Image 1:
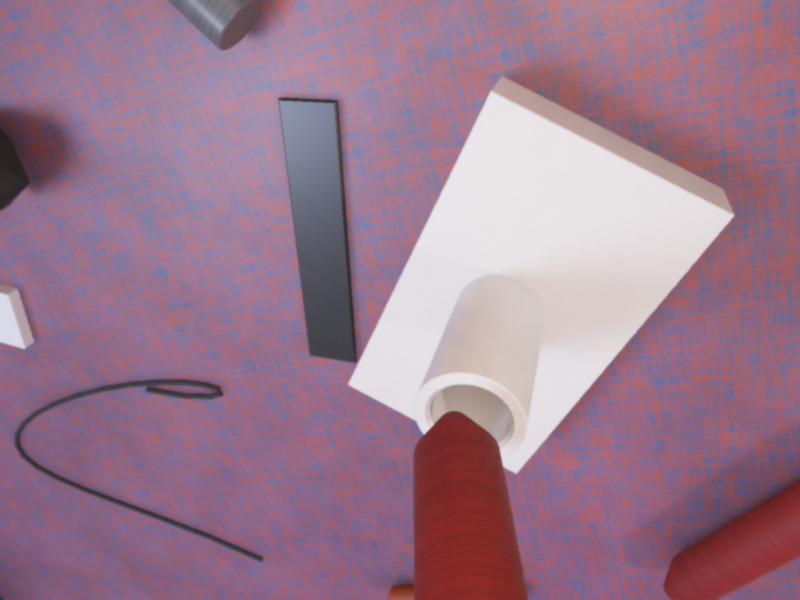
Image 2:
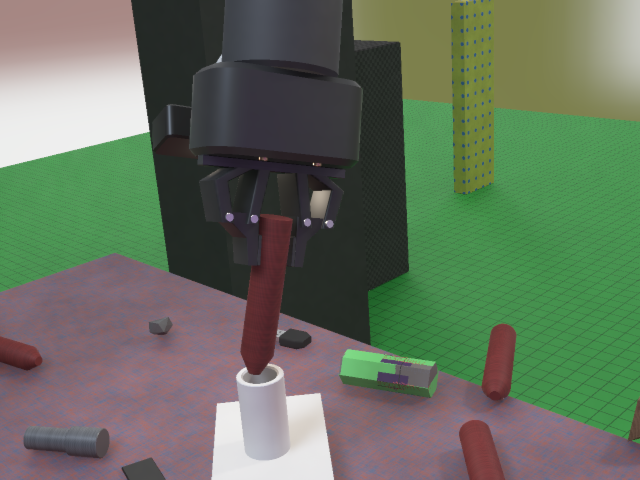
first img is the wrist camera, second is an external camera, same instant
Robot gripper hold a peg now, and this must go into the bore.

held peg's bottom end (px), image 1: (453, 423)
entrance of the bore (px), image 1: (468, 419)
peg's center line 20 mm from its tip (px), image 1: (459, 482)
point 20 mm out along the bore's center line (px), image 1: (451, 479)
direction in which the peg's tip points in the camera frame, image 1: [0.02, -0.47, 0.88]
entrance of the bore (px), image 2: (259, 374)
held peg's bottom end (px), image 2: (254, 372)
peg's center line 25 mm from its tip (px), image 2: (259, 332)
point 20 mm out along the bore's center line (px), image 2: (256, 344)
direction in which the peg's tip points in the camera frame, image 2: [-0.14, 0.98, 0.17]
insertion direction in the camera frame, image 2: [0.07, 0.94, 0.34]
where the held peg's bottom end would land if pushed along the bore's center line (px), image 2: (254, 376)
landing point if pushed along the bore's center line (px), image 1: (455, 417)

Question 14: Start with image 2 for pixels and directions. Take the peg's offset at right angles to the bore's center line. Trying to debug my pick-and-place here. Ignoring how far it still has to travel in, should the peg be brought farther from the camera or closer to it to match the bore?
Farther

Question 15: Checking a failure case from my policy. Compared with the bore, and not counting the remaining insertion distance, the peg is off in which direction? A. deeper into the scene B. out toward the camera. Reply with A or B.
B

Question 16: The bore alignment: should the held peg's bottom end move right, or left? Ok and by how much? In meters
0.0032 m right

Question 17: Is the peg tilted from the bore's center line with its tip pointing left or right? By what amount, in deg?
13.3° left

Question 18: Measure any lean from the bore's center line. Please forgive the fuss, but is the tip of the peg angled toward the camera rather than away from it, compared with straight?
Yes

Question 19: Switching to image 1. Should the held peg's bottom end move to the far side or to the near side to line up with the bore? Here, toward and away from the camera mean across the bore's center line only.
near side

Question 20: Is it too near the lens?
No
